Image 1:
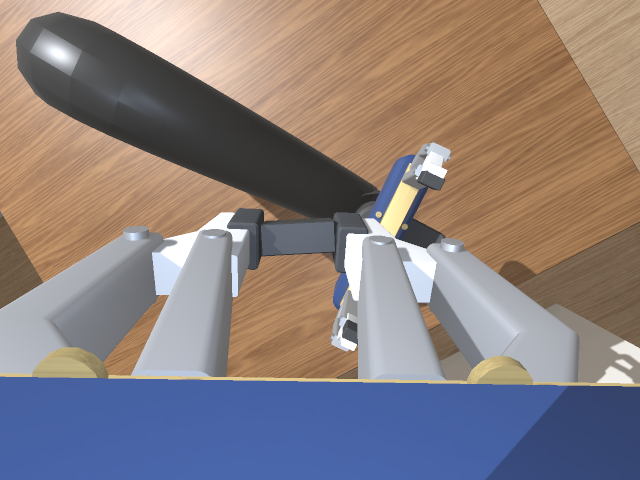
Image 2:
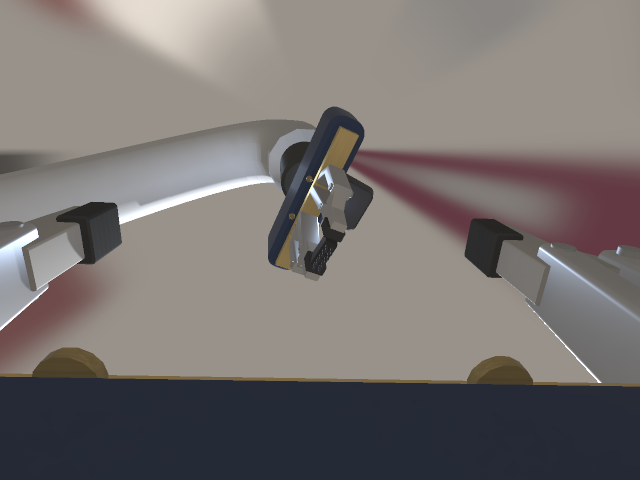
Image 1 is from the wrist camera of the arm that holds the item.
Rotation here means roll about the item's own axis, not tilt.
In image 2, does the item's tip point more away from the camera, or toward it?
Toward
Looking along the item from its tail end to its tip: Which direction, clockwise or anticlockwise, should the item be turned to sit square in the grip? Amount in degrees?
5 degrees clockwise
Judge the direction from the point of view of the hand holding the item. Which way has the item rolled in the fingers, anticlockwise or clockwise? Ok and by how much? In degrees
5 degrees anticlockwise
